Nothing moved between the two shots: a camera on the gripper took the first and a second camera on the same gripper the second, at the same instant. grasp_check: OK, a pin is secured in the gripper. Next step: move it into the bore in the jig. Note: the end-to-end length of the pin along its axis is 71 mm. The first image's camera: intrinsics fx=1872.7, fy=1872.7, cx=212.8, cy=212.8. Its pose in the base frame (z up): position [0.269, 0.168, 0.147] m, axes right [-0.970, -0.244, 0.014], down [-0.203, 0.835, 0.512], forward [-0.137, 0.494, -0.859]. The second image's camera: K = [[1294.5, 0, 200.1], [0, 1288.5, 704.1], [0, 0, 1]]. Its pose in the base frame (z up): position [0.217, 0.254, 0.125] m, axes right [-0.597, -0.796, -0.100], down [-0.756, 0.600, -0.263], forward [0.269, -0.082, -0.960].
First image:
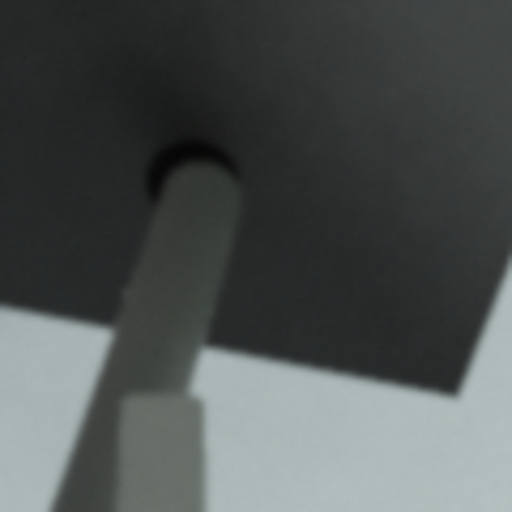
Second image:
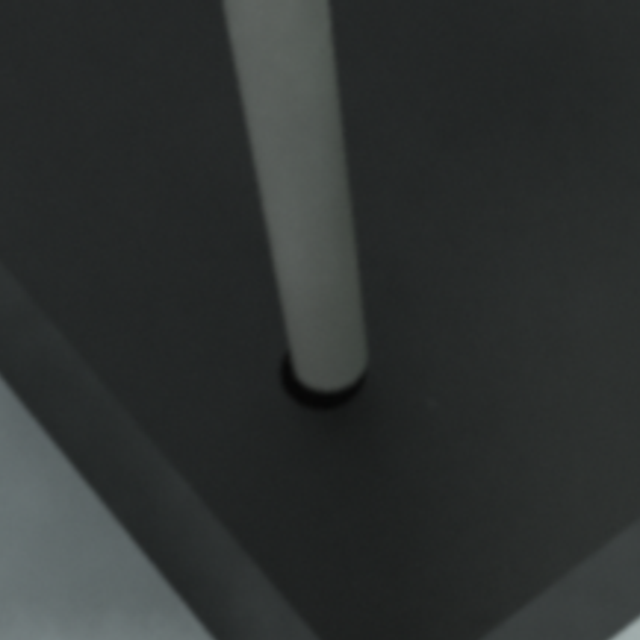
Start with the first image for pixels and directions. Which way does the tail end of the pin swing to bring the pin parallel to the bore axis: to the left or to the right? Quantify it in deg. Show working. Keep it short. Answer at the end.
Tip at (203, 196)
30 mm back along its center line: (114, 476)
If it were straight, that would be at (209, 505)
The difference has a component of 94.5 px to the left
At about 20.44 px/mm, that's 94.5 / 20.44 = 4.6 mm
Its tail end leans asin(4.6 / 30) = 9° that way, so its tip points to the right
Answer: right, 9 degrees
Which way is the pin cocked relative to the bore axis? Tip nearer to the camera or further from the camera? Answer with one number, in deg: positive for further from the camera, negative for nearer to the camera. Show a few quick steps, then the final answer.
Tip at (203, 196)
30 mm back along its center line: (114, 476)
If it were straight, that would be at (209, 505)
The difference has a component of 24.7 px nearer to the camera
At about 16.01 px/mm, that's 24.7 / 16.01 = 1.5 mm
Its tail end leans asin(1.5 / 30) = 3° that way, so its tip points further from the camera
Answer: 3
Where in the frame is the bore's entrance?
(191, 180)
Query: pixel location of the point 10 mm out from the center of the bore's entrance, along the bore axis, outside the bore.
(192, 264)
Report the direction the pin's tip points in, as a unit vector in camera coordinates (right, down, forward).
[0.14, -0.46, 0.88]
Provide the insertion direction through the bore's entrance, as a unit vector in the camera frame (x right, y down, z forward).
[-0.01, -0.51, 0.86]
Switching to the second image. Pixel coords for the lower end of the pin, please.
(331, 362)
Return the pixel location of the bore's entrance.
(322, 371)
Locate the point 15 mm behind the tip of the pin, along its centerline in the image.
(306, 200)
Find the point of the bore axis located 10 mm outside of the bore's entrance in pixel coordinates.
(321, 290)
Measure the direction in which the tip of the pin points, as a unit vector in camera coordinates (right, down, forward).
[0.19, 0.39, 0.90]
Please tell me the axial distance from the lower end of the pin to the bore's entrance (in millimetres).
2.0 mm
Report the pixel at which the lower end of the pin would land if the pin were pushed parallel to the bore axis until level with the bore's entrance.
(331, 377)
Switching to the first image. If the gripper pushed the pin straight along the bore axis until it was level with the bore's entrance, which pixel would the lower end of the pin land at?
(203, 180)
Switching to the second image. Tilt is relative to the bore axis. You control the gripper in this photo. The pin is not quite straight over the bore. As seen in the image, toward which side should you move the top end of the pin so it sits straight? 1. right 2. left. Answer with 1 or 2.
1
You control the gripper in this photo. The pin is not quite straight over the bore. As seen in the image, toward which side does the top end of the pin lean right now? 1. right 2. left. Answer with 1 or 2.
2
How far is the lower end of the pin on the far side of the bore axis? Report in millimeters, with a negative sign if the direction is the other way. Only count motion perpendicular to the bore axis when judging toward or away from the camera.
-0.5
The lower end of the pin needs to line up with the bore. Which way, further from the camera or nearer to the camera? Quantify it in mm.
further, 0.5 mm
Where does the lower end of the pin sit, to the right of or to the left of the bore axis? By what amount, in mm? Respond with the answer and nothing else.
right, 0.6 mm
